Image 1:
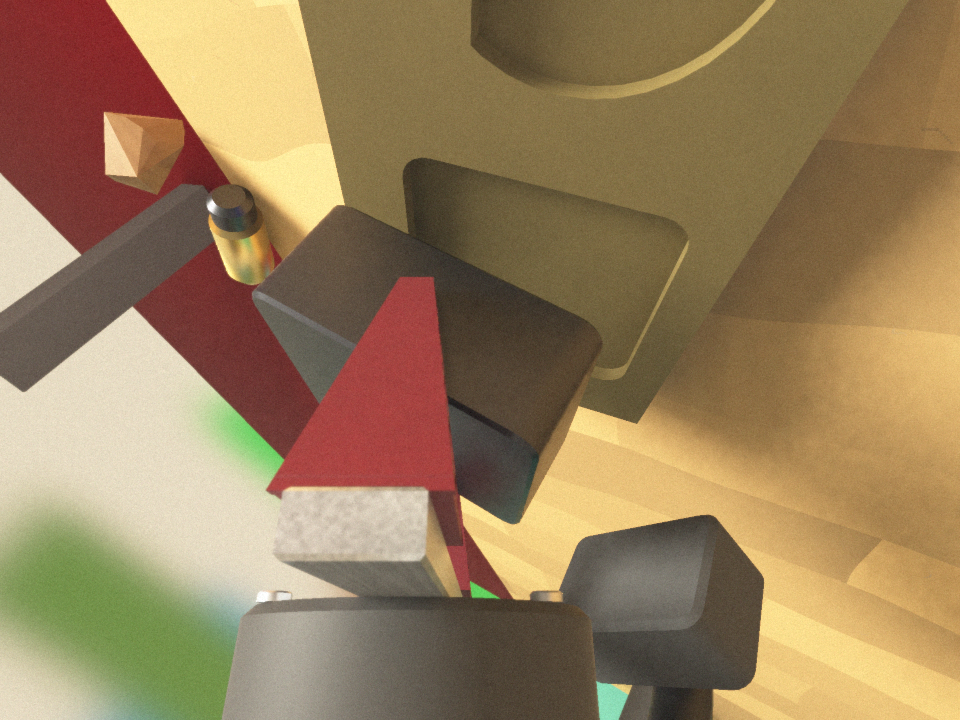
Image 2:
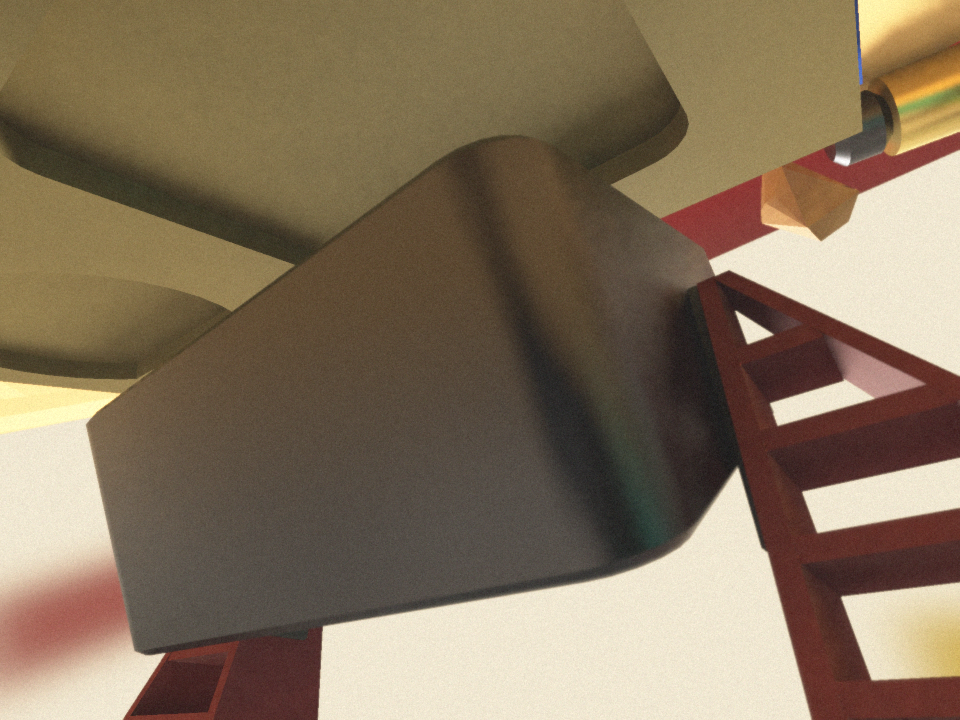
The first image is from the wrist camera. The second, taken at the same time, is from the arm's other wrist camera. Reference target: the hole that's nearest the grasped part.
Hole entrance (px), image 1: (527, 287)
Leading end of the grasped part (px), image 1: (464, 338)
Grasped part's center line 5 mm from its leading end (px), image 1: (452, 355)
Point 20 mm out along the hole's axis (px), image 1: (502, 351)
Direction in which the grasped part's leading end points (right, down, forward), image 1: [0.51, -0.76, 0.40]
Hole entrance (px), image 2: (377, 144)
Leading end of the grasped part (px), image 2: (432, 325)
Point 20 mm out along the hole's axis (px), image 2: (392, 294)
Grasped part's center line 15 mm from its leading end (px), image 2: (471, 440)
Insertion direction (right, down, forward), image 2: [-0.14, -0.95, 0.29]
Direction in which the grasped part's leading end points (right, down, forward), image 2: [-0.32, -0.93, 0.16]
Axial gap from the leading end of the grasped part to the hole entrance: 21.0 mm
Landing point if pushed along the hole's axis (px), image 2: (415, 182)
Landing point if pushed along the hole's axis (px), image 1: (492, 272)
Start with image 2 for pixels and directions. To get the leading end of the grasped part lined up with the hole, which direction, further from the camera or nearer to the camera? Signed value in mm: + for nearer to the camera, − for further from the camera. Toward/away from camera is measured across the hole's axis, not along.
8.1
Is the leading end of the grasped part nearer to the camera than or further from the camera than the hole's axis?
Further
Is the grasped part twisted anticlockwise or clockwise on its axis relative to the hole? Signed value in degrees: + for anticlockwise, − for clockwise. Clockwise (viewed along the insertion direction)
0
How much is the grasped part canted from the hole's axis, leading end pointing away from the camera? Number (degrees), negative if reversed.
-6
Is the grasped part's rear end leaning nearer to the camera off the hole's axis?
No
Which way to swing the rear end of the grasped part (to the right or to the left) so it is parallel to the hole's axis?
Left
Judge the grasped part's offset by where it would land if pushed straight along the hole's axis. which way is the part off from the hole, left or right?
right
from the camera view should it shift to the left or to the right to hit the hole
to the left
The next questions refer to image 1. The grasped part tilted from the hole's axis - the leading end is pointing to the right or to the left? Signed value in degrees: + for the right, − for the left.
11
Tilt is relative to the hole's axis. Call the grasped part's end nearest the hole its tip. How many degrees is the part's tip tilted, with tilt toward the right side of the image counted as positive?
11°
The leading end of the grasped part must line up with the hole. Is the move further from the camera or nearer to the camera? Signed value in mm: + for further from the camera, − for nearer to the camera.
0.4
